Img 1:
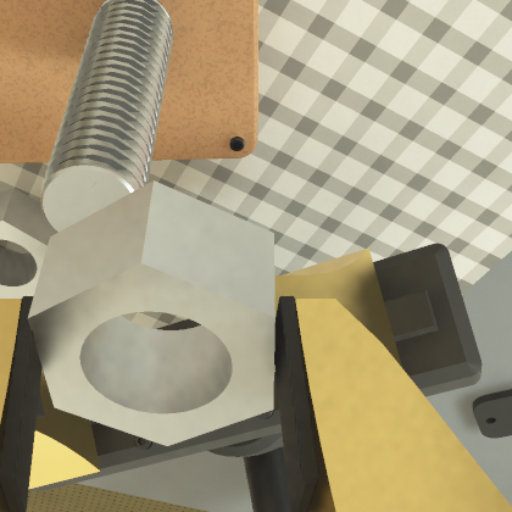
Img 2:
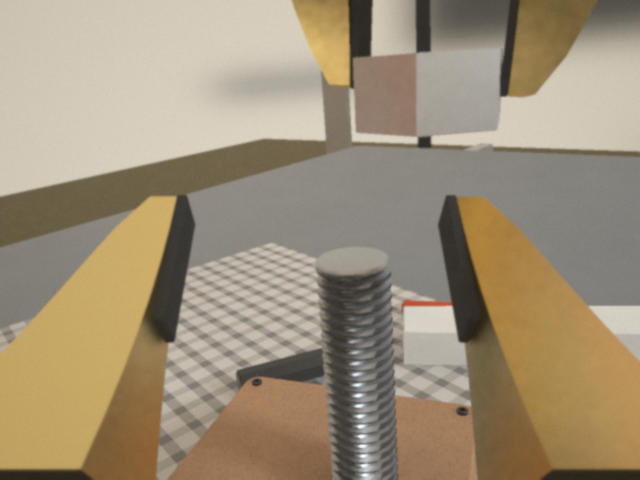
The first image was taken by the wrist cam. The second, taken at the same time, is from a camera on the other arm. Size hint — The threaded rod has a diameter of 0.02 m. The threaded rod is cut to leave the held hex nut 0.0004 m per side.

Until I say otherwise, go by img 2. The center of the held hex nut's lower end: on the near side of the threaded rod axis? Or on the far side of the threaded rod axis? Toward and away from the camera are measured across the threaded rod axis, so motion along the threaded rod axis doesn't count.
far side
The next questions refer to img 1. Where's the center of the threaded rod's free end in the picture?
(90, 209)
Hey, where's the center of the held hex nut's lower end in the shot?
(165, 282)
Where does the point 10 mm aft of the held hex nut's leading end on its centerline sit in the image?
(160, 329)
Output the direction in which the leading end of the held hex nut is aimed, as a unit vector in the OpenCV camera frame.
[0.09, -0.75, 0.66]
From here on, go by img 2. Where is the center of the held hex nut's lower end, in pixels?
(429, 127)
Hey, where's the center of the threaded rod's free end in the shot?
(352, 258)
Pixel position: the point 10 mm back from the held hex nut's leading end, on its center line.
(429, 84)
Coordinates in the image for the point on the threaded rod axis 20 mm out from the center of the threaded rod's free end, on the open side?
(347, 182)
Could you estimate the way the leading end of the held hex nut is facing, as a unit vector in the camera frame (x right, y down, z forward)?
[0.06, 0.95, 0.30]
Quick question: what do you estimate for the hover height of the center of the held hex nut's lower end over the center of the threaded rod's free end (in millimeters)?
31 mm
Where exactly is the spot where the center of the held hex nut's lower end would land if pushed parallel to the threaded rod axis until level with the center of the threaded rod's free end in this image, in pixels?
(430, 247)
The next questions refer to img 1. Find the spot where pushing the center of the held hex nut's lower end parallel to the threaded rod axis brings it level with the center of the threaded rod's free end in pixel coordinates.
(182, 159)
